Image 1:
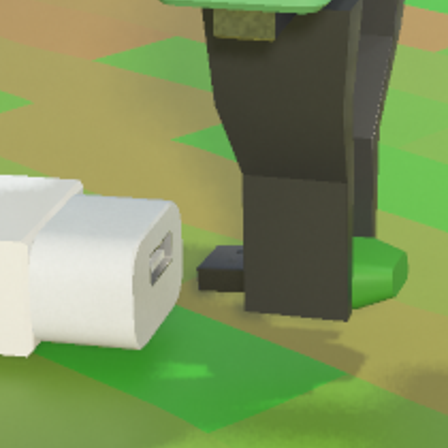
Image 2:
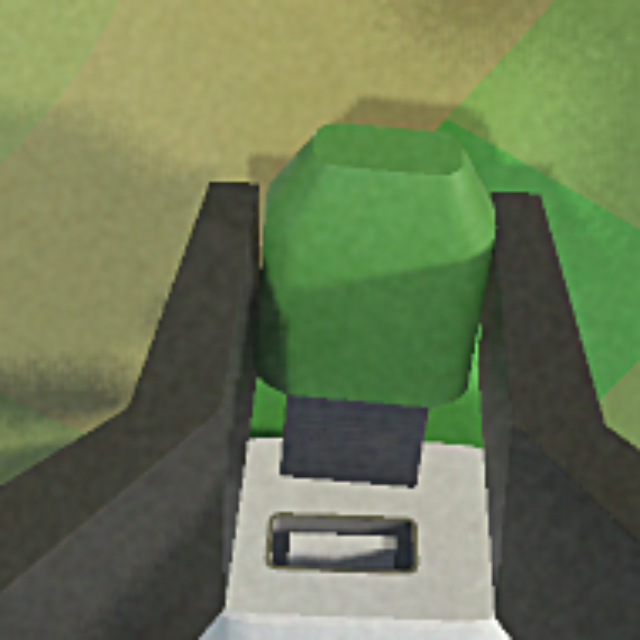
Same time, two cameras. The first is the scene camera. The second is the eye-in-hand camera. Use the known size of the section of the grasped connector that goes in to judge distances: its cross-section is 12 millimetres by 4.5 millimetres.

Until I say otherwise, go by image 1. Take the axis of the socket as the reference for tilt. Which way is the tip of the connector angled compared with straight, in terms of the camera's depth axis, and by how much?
Away from the camera, 4°
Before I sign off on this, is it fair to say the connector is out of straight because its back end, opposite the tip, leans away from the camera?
No
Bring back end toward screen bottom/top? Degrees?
Toward screen bottom, 2°
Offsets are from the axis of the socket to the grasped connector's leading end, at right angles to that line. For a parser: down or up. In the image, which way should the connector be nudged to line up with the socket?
up
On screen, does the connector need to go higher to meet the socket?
Yes
